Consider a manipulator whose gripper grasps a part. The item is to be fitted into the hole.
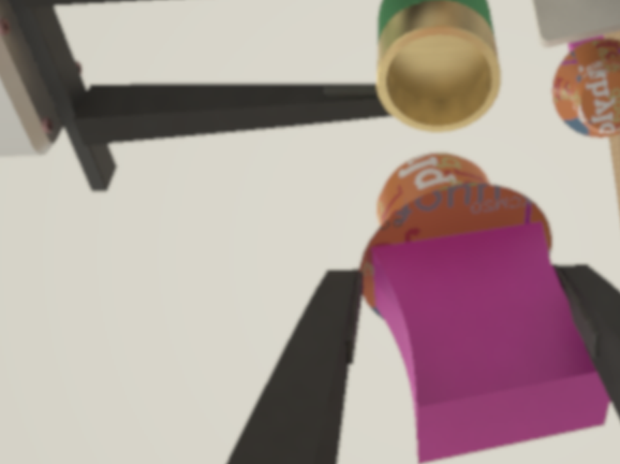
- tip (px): (430, 194)
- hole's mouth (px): (439, 82)
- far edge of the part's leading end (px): (434, 231)
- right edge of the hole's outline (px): (492, 79)
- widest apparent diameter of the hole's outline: 106 px
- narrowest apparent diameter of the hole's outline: 90 px
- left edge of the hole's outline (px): (386, 85)
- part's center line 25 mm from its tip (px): (455, 259)
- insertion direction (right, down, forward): [-0.06, -0.70, 0.71]
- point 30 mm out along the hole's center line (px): (444, 145)
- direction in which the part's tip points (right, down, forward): [-0.26, -0.65, 0.71]
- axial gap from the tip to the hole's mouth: 4.8 cm
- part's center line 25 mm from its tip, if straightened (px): (434, 264)
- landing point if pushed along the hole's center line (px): (425, 88)
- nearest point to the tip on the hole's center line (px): (447, 188)
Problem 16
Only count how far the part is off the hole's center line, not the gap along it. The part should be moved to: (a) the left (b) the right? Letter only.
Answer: b
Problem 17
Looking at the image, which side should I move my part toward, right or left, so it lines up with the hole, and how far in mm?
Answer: Right, 4 mm
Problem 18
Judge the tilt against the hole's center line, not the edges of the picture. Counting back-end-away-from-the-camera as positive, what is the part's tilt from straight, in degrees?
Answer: -2 degrees
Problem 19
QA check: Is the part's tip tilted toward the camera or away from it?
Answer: The tip is tilted 2° away from the camera.
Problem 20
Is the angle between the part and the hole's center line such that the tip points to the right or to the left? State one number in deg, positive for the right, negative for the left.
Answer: -11
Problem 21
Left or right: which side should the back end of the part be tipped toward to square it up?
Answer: Left
